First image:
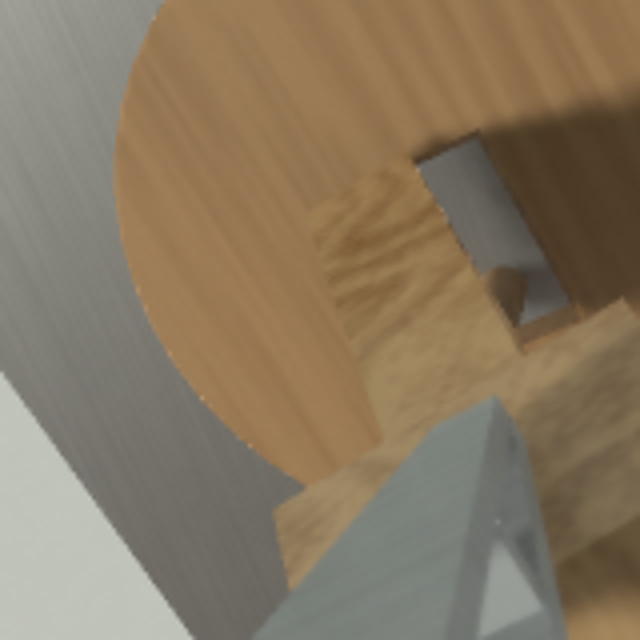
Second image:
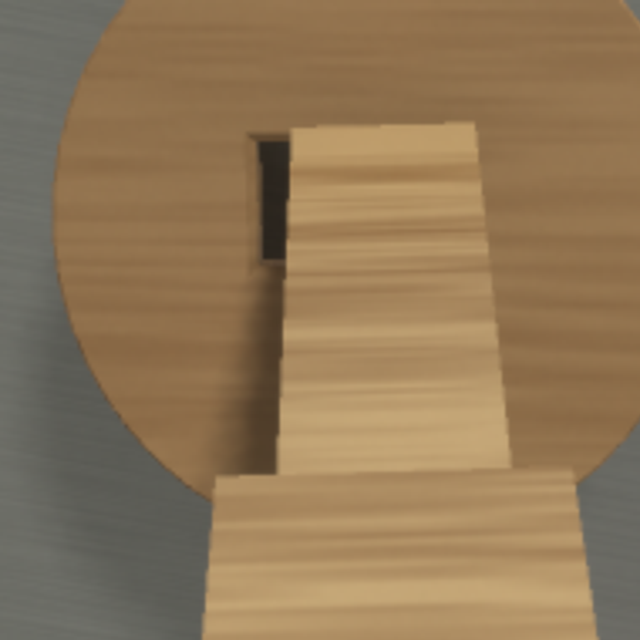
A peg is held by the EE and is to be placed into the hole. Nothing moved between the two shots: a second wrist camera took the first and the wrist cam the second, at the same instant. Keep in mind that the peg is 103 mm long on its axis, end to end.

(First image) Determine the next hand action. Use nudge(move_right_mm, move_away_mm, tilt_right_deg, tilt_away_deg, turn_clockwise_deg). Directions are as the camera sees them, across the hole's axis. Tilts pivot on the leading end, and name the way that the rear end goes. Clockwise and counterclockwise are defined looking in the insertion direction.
nudge(5.0, 0.1, -11, 15, 1)
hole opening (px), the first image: [468, 262]
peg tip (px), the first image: [408, 268]
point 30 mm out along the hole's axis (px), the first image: [424, 430]
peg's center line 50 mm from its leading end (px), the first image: [494, 451]
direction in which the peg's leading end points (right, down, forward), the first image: [-0.20, -0.41, 0.89]
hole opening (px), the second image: [352, 206]
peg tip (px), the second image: [385, 176]
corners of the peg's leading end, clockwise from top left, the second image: [291, 127], [474, 122], [475, 222], [298, 227]
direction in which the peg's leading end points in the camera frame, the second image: [-0.03, -0.67, 0.75]
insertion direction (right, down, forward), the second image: [0.02, -0.39, 0.92]
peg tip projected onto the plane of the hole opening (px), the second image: [386, 170]
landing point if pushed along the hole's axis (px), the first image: [415, 246]
